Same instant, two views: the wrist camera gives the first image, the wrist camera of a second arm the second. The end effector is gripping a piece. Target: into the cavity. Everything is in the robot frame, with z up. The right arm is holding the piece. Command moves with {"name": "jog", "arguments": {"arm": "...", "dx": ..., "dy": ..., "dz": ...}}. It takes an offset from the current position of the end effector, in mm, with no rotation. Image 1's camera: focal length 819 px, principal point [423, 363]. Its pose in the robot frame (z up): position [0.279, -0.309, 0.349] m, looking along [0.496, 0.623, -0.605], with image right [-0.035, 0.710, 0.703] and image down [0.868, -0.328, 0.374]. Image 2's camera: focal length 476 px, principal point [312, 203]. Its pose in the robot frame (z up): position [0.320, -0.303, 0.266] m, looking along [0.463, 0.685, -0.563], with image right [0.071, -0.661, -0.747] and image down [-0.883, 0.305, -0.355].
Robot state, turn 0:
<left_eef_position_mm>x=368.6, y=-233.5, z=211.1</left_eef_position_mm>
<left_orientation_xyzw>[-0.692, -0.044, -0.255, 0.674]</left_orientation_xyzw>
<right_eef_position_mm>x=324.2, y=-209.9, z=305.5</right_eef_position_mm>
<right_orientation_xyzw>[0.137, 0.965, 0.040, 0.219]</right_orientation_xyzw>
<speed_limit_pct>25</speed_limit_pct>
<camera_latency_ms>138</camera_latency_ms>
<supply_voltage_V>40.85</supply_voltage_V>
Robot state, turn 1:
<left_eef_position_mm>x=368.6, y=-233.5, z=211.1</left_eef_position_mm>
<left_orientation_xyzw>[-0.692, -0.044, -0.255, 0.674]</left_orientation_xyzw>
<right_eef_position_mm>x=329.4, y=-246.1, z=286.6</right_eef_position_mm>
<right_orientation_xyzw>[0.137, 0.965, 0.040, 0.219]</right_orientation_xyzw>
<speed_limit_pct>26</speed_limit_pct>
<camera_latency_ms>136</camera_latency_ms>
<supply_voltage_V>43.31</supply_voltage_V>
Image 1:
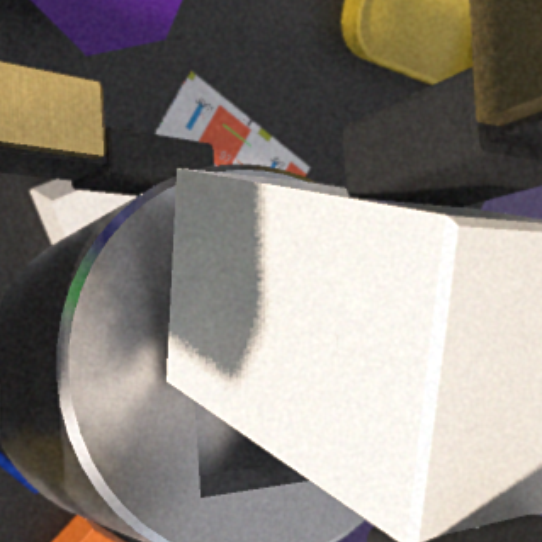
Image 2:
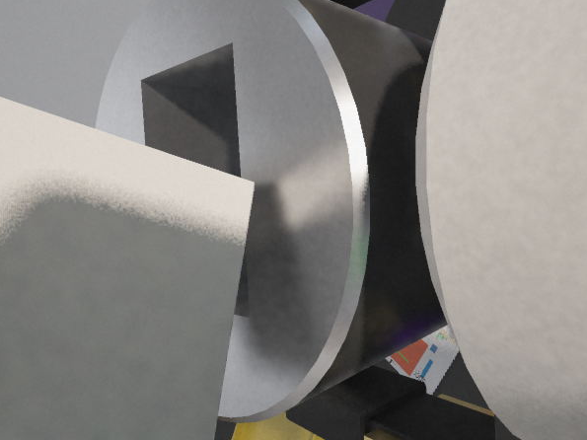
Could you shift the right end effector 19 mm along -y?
{"name": "jog", "arguments": {"arm": "right", "dx": 0.0, "dy": -19.0, "dz": 0.0}}
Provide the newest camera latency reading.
136 ms
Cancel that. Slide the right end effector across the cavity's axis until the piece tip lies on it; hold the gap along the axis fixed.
{"name": "jog", "arguments": {"arm": "right", "dx": 17.1, "dy": 3.2, "dz": 8.6}}
